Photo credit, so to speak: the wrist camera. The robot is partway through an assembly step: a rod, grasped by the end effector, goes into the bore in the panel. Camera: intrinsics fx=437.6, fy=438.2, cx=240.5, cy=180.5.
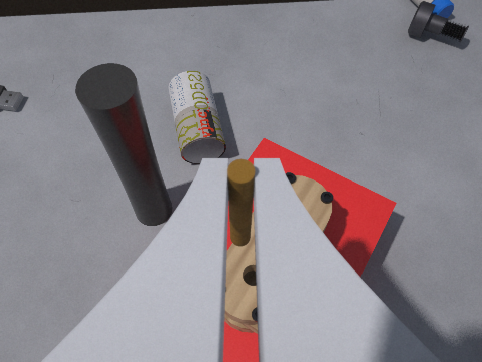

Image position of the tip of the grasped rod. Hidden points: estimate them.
[240, 237]
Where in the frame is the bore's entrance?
[253, 275]
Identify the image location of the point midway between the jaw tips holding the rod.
[240, 173]
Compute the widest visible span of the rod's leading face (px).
20 px
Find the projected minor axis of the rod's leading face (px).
19 px
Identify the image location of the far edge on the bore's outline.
[253, 264]
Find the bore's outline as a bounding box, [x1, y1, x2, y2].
[242, 264, 264, 285]
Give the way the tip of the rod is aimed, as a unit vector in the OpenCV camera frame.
[-0.01, 0.46, 0.89]
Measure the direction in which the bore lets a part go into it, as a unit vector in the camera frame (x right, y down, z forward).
[0.00, 0.50, 0.86]
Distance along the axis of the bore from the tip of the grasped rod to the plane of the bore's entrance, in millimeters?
28.1 mm
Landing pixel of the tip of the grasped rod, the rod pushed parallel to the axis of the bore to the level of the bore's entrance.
[240, 264]
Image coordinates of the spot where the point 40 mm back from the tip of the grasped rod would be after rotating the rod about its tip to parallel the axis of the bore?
[240, 178]
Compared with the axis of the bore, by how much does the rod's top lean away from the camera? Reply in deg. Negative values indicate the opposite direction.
-2.9
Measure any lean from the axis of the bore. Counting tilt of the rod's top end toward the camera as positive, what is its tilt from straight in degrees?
2.9°
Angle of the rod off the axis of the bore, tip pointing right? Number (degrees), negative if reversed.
-0.4
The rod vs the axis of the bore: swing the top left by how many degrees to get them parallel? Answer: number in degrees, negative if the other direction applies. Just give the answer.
0.4
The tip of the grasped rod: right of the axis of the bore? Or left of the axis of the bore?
left
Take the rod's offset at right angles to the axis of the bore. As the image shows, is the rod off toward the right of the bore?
No
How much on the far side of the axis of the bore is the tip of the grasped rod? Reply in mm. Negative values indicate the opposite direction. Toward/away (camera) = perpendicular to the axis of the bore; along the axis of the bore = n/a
4.3
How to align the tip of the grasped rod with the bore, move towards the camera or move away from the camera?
towards
